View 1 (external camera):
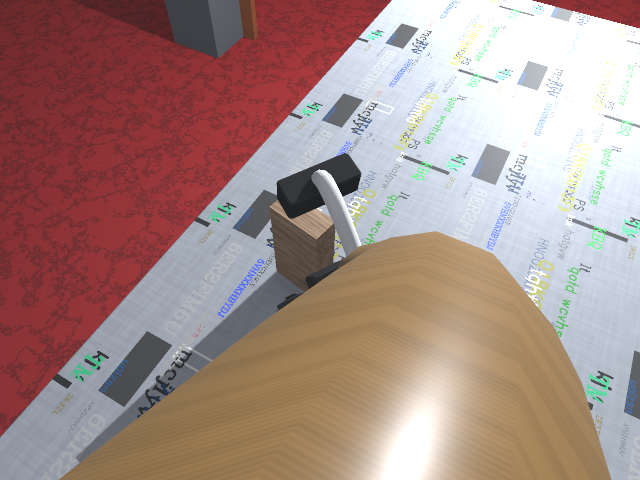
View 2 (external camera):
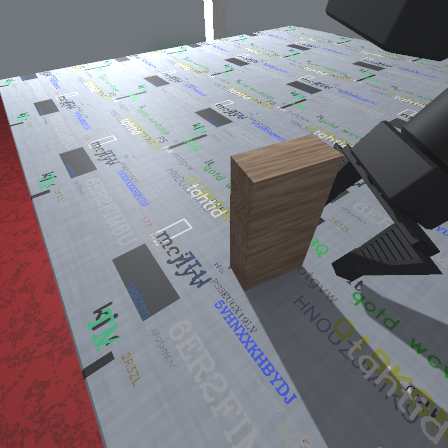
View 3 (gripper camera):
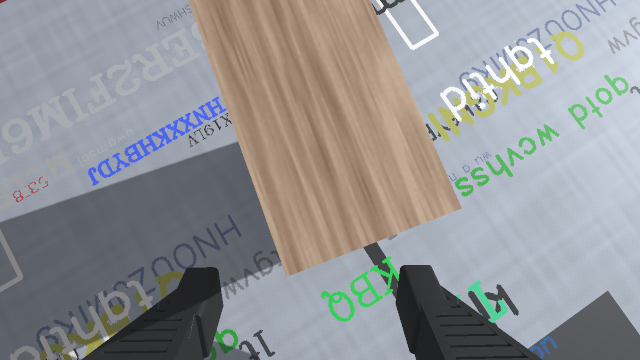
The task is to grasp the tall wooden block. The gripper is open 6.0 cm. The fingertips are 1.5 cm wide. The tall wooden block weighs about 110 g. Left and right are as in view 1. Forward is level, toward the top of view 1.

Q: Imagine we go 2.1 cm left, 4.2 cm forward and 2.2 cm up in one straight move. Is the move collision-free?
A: No
